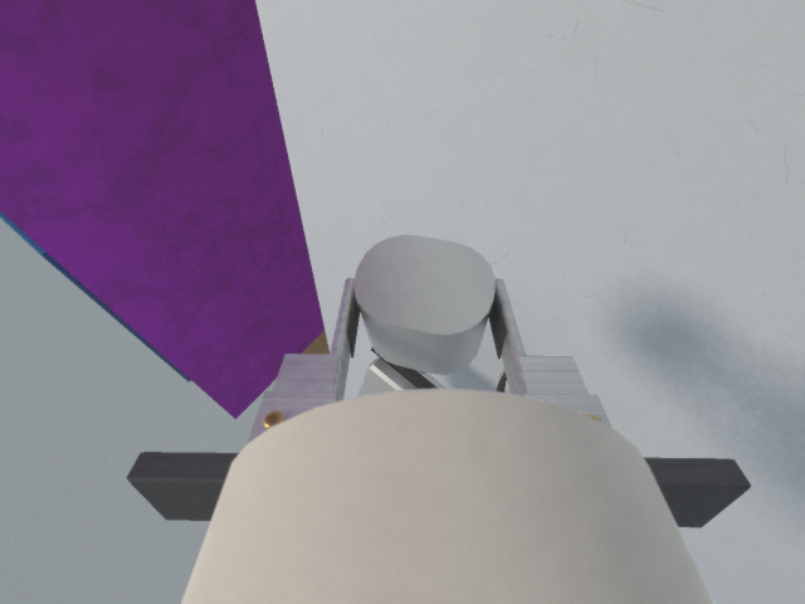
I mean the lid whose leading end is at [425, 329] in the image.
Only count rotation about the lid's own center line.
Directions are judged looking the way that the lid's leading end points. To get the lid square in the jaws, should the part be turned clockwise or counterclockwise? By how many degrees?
Counterclockwise, 15.1°

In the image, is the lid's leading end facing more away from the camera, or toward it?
Away

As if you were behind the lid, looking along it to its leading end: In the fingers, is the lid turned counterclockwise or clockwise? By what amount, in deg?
Clockwise, 15.1°
